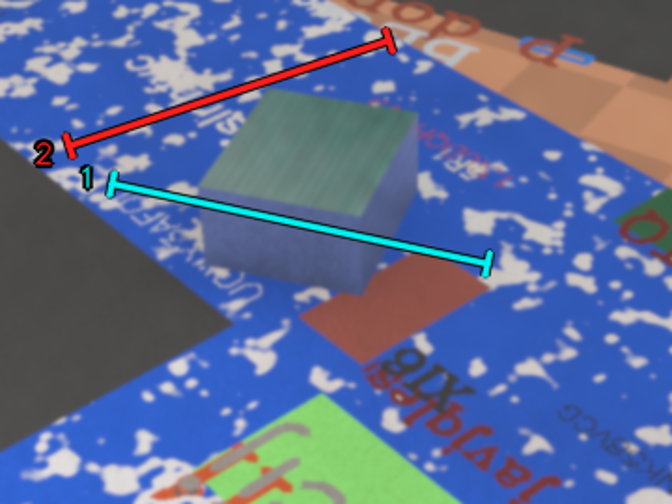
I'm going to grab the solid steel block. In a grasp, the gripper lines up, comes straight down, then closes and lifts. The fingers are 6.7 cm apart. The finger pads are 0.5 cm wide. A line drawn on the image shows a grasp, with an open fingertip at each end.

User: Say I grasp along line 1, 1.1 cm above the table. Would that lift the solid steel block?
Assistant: Yes.
